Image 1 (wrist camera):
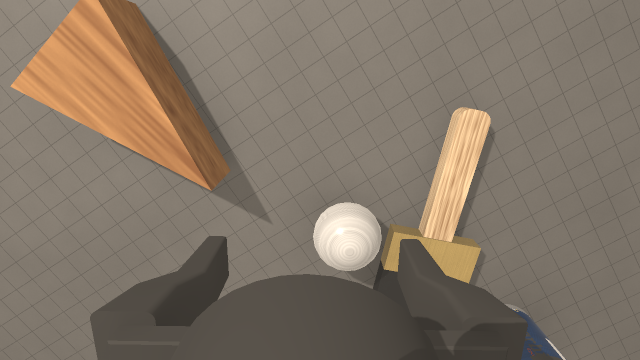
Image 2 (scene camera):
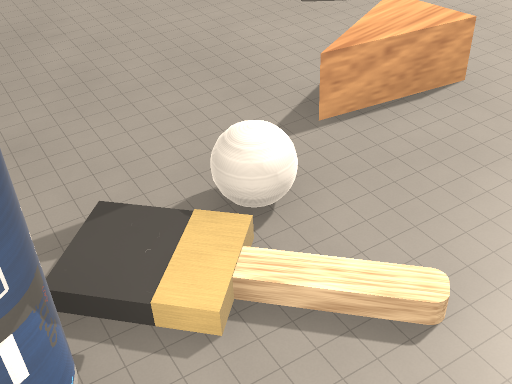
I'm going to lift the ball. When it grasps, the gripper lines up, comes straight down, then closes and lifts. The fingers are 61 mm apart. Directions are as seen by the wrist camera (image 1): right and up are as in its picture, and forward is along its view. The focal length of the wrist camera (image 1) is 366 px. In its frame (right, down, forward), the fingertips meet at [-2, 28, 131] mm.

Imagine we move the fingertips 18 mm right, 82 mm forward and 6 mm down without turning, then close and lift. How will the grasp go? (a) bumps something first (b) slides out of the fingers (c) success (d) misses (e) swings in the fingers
c
